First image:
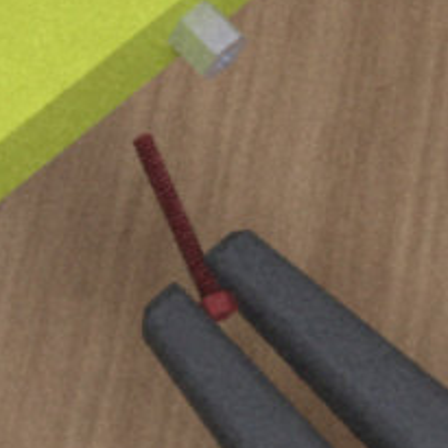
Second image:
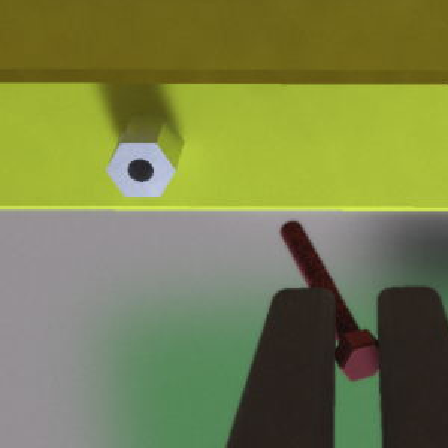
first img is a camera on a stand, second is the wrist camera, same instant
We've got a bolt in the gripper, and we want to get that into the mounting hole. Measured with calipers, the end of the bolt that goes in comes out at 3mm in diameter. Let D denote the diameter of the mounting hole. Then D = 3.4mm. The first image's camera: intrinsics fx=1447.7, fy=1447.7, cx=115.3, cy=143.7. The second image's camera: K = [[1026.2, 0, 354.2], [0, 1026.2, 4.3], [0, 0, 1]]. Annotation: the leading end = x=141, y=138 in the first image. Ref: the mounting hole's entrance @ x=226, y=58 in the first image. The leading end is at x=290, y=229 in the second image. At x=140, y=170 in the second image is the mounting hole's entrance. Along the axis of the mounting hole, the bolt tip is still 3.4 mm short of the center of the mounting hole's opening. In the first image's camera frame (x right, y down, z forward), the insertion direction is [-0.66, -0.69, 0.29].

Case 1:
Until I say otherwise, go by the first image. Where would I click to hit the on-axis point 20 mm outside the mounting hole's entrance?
x=325, y=155
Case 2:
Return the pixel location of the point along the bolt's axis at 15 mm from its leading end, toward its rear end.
x=185, y=236
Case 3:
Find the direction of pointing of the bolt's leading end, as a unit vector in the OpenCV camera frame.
[-0.37, -0.85, 0.37]
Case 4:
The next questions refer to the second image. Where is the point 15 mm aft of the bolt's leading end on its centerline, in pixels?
x=328, y=298
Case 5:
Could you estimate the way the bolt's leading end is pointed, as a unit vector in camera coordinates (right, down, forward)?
[-0.35, -0.34, 0.87]
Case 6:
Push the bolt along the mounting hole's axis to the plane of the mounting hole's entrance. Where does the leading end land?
x=291, y=215
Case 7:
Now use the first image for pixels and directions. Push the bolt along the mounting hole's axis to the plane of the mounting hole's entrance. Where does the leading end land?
x=125, y=121
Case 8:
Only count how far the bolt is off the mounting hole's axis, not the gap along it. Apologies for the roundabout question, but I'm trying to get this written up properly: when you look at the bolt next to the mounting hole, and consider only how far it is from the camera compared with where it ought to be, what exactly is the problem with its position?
It's too close to the camera
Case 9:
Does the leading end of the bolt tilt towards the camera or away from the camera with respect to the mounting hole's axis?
away
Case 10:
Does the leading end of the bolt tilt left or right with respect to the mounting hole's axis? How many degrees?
19° right
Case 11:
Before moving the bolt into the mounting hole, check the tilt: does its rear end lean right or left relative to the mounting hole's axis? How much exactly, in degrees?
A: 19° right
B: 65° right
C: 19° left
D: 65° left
C
